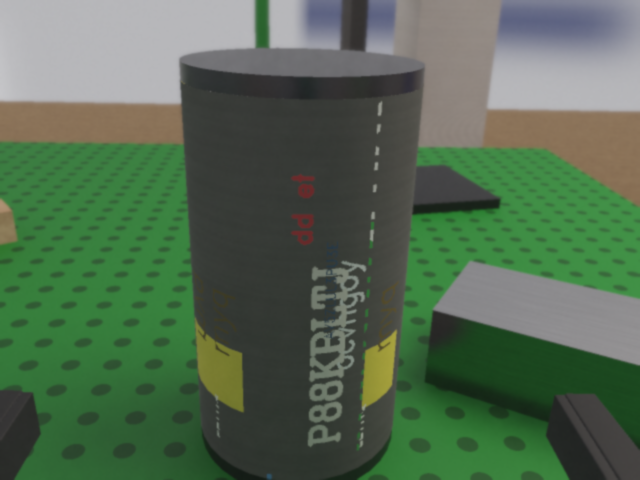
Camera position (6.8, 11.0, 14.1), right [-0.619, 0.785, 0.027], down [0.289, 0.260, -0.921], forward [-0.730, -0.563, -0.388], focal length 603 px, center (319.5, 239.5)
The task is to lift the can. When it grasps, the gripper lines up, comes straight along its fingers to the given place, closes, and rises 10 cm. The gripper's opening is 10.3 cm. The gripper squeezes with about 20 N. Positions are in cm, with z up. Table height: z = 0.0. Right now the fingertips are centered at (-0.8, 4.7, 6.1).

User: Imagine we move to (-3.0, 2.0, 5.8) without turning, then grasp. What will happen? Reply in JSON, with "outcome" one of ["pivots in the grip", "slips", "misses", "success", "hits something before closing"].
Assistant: {"outcome": "misses"}
